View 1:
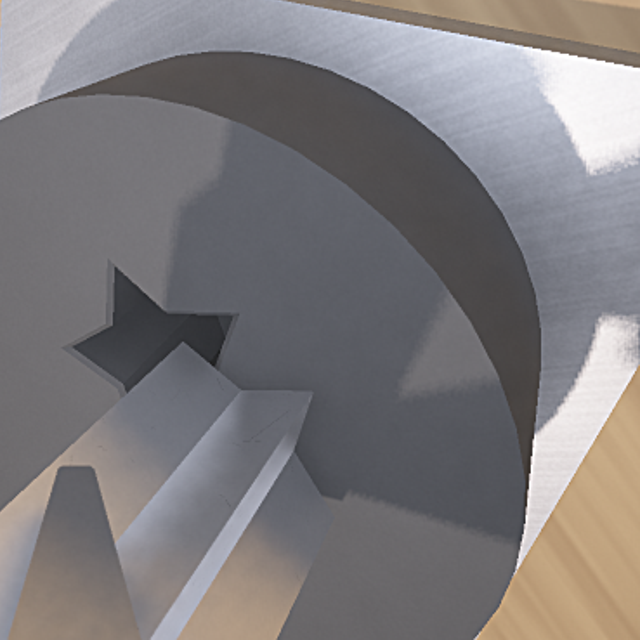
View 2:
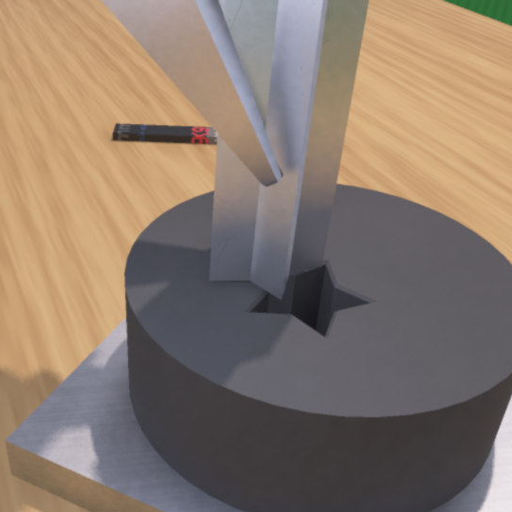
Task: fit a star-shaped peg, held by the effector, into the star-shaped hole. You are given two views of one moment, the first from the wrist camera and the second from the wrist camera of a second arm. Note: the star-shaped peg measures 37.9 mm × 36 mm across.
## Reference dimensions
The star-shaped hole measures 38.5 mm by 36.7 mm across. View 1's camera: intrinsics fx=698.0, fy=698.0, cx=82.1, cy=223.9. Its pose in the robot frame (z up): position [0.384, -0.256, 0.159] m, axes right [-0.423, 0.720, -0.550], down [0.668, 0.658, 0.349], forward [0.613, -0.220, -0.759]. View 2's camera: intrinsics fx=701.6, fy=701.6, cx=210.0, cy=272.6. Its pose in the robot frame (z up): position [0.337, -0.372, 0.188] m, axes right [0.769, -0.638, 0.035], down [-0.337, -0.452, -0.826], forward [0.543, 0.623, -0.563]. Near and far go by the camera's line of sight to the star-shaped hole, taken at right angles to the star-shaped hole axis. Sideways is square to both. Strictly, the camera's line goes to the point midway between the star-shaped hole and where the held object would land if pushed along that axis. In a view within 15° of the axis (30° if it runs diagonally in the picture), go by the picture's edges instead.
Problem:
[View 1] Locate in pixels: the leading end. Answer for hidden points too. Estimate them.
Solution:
(236, 437)
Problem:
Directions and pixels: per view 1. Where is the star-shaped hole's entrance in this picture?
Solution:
(156, 364)
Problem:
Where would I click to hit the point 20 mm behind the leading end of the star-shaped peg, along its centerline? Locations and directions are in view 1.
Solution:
(184, 505)
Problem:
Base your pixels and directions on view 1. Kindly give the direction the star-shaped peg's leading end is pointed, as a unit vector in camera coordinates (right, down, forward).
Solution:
[0.57, -0.30, 0.76]
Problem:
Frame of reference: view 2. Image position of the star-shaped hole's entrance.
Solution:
(305, 293)
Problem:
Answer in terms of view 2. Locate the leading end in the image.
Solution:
(260, 264)
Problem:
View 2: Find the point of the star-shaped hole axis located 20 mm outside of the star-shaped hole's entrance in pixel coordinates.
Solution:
(313, 238)
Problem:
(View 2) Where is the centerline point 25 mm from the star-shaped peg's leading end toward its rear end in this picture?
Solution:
(267, 198)
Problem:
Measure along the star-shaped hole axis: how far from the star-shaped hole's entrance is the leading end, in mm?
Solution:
1 mm
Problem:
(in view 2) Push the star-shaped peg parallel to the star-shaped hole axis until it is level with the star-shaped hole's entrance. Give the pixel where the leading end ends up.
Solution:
(260, 267)
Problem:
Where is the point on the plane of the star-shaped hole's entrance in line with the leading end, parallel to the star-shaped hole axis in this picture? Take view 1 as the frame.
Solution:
(238, 434)
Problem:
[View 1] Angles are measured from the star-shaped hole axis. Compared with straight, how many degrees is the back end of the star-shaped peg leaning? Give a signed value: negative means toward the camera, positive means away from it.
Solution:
-2°
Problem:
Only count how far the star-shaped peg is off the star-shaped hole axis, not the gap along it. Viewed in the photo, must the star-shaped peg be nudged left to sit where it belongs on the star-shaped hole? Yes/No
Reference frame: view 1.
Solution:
Yes
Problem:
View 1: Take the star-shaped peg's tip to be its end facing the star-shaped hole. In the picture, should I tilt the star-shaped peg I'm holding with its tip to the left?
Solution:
Yes
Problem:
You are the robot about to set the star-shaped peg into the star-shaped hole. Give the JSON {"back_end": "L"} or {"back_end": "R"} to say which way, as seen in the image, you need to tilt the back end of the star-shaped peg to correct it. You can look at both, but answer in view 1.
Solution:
{"back_end": "R"}
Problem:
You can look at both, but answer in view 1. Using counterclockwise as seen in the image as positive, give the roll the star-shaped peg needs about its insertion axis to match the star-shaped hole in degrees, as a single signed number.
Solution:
-5
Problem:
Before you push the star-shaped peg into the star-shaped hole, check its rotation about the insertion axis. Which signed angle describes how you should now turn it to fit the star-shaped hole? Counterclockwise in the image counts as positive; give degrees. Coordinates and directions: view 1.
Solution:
-5°
